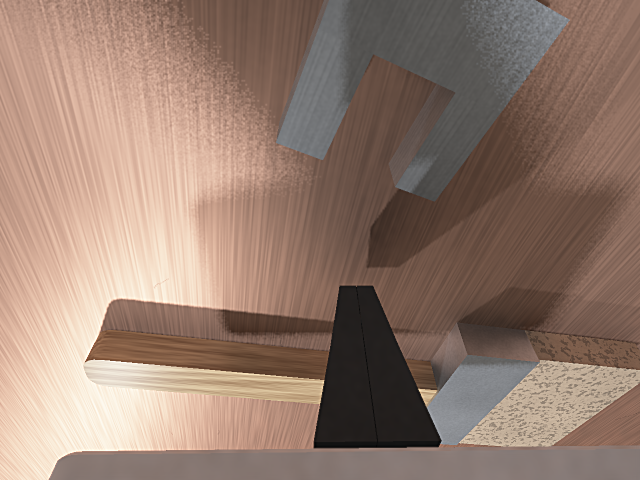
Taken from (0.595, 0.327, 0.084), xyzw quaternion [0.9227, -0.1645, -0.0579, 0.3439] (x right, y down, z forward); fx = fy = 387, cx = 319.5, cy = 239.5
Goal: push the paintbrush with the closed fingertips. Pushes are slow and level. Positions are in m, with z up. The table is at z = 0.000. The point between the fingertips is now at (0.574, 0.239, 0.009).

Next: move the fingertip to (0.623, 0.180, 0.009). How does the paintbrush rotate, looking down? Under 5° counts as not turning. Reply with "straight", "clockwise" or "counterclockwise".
clockwise

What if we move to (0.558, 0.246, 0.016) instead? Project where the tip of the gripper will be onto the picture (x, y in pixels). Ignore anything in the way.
(293, 320)

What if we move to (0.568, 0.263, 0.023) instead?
(304, 291)

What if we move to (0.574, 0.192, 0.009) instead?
(391, 379)
